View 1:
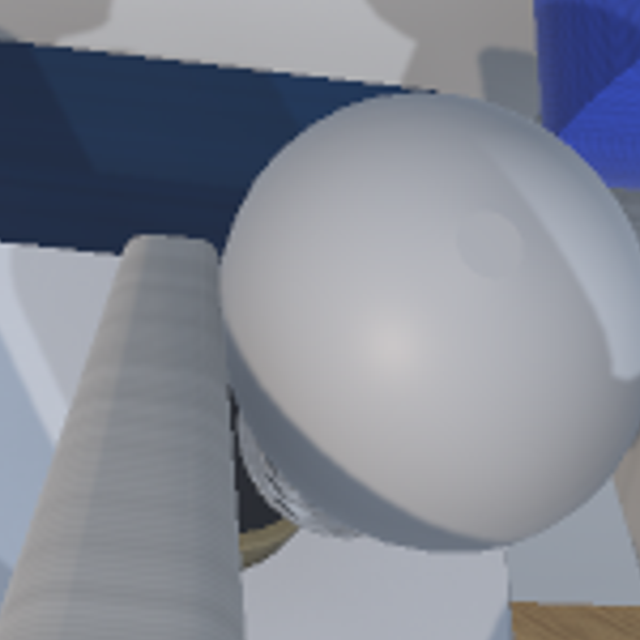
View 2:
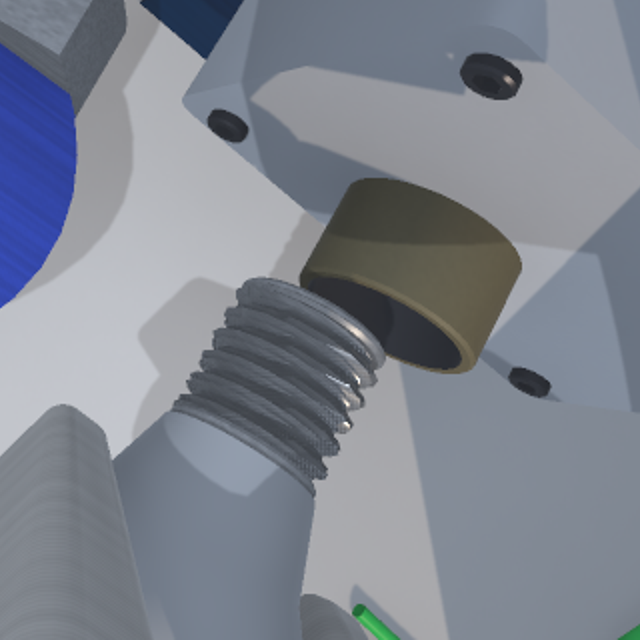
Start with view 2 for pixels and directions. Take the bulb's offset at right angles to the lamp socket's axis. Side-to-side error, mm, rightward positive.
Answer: -6.3 mm
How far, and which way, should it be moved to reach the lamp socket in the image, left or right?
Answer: 6.3 mm right
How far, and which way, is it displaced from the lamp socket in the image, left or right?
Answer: 6.3 mm left
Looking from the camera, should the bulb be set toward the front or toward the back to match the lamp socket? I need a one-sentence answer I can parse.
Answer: It should be set toward the back.
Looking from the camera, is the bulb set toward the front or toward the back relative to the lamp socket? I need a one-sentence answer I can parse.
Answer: It is set toward the front.
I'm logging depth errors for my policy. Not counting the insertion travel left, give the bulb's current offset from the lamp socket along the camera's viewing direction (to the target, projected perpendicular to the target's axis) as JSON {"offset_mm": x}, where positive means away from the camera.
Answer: {"offset_mm": -5.3}
